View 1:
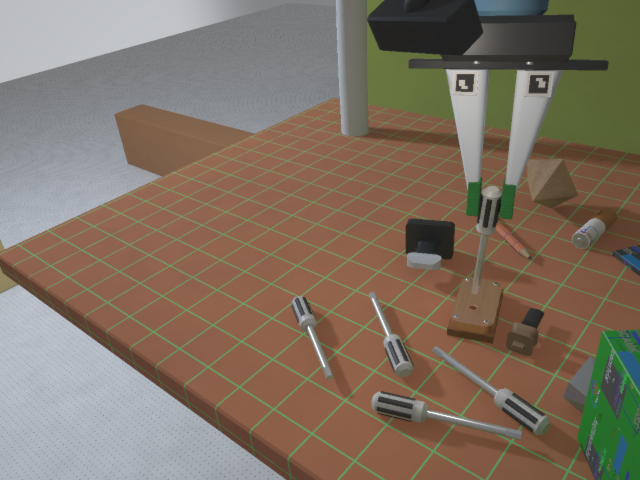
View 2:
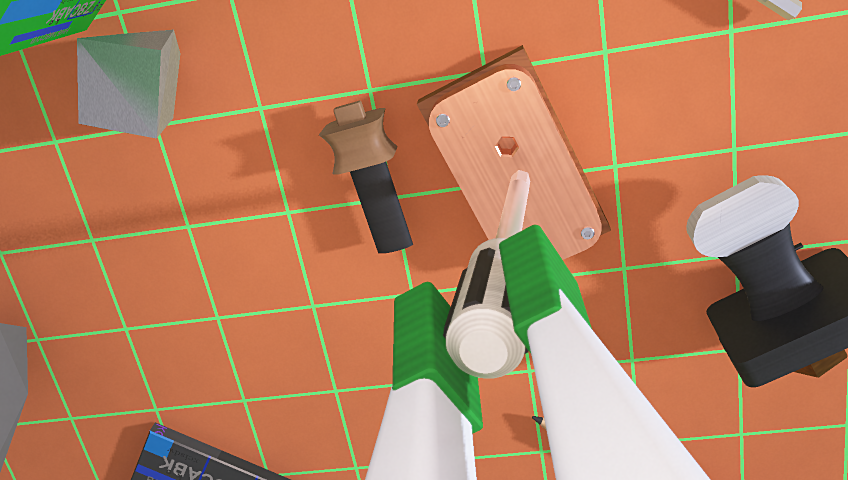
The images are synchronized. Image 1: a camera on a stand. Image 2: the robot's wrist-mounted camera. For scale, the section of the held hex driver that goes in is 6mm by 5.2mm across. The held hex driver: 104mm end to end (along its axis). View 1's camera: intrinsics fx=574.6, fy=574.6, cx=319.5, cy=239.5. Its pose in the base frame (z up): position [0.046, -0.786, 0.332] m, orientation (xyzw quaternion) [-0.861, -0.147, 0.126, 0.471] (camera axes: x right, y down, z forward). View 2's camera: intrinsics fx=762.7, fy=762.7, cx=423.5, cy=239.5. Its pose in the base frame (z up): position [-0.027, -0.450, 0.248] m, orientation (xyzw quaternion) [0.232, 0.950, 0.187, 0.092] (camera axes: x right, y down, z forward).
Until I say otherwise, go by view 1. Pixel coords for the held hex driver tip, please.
(474, 292)
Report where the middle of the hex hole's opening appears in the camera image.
(473, 307)
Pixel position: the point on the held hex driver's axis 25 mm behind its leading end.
(478, 270)
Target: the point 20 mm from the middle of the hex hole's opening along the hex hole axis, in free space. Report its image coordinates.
(474, 288)
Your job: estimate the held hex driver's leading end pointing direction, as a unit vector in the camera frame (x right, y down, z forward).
[0.03, 0.80, 0.59]
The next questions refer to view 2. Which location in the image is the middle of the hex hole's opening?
(507, 146)
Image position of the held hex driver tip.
(520, 178)
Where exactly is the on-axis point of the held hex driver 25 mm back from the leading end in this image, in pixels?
(514, 206)
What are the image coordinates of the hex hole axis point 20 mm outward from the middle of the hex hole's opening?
(507, 166)
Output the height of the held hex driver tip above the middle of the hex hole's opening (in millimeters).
9.4
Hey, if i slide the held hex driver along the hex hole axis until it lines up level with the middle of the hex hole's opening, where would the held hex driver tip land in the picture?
(520, 169)
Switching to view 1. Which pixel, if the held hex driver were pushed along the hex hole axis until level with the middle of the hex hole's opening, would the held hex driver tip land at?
(474, 301)
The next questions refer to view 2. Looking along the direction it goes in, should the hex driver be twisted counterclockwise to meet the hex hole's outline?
Yes.
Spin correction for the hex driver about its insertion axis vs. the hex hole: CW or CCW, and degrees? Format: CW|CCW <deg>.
CCW 12
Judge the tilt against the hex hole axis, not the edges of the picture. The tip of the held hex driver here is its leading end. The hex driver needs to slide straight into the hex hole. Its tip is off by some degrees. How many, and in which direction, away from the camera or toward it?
2 degrees, away from the camera.
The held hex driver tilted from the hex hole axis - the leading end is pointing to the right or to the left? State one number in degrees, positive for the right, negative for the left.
+5
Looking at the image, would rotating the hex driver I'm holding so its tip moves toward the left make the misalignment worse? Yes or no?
No
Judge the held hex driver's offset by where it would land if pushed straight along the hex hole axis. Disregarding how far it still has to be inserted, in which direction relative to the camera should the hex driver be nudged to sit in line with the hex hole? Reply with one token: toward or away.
toward
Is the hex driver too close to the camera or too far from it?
Too far
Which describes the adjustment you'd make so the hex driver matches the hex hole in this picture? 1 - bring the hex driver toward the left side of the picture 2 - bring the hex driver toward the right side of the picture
1
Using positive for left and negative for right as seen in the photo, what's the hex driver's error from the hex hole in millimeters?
-3.6 mm
